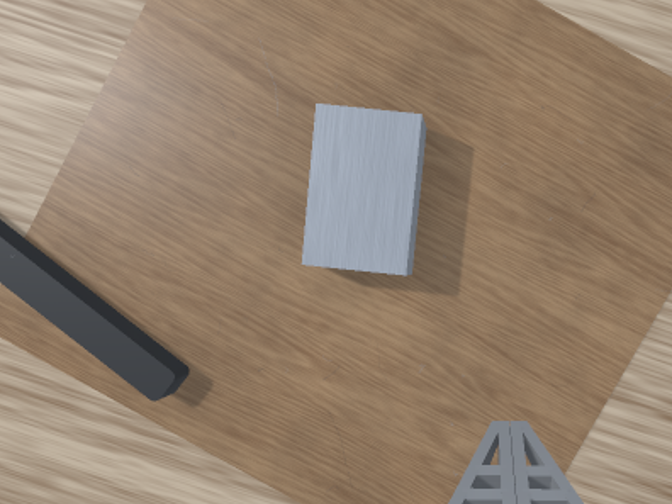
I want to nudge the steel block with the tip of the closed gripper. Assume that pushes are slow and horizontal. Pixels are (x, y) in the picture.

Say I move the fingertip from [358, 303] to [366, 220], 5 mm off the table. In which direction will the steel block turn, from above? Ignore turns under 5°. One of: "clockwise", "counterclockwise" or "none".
none
